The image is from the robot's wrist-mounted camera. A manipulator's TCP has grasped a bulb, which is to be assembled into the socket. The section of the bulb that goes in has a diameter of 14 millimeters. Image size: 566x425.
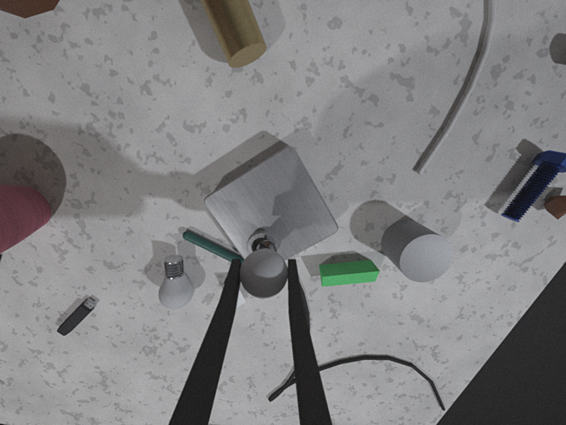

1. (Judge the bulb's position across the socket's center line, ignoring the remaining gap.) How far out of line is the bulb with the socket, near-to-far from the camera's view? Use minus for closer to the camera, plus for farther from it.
-2.7 mm
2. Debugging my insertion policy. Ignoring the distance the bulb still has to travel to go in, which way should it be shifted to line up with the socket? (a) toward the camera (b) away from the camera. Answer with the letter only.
b
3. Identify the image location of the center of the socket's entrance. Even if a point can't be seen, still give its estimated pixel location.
(262, 247)
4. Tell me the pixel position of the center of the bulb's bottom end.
(267, 249)
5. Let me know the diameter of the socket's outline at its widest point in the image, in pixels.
21 px
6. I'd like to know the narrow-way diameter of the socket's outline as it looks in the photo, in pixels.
19 px
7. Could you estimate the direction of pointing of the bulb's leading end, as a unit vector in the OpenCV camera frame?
[-0.01, -0.28, 0.96]
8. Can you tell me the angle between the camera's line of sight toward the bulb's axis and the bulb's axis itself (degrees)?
26°
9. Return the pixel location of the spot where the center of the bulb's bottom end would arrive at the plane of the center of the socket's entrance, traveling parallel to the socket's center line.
(267, 244)
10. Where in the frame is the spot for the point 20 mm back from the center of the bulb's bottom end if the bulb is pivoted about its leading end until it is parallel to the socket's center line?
(265, 264)
